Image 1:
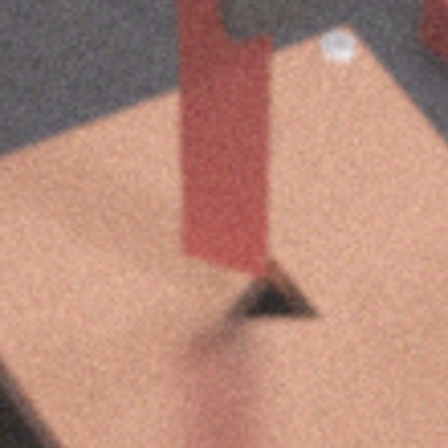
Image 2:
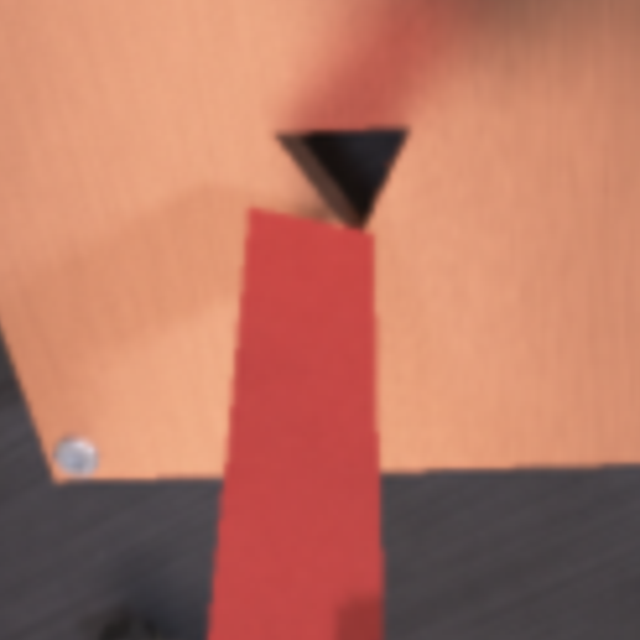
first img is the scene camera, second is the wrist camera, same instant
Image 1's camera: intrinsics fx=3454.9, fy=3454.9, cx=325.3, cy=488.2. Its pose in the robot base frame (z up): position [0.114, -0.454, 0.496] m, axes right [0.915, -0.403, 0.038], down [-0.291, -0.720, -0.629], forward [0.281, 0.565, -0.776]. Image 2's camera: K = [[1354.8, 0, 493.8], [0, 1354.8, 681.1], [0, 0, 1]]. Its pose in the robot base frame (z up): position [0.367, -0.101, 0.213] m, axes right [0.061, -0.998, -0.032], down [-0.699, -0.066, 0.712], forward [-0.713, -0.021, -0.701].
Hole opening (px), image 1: (272, 297)
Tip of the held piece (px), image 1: (233, 247)
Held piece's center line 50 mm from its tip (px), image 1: (234, 65)
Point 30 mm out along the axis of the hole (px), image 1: (277, 179)
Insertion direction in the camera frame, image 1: [-0.04, 0.63, 0.78]
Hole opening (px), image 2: (347, 169)
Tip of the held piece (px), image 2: (305, 251)
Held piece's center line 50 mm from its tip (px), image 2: (295, 516)
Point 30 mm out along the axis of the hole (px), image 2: (319, 286)
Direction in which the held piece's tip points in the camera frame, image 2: [-0.07, -0.76, 0.65]
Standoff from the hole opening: 11.1 mm
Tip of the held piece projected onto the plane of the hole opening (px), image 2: (316, 210)
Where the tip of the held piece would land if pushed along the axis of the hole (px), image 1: (232, 290)
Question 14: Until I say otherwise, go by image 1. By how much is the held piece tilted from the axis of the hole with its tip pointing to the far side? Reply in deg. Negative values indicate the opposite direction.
7
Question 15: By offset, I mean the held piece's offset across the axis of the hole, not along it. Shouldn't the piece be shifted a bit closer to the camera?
Yes
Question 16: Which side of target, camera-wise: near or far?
Far.
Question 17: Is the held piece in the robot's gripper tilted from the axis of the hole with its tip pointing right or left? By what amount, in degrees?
Right, 1°
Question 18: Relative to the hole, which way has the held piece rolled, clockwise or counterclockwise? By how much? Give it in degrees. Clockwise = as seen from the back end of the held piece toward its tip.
Clockwise, 19°
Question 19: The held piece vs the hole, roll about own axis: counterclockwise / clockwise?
Clockwise
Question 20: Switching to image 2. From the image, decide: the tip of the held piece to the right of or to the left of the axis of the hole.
Left
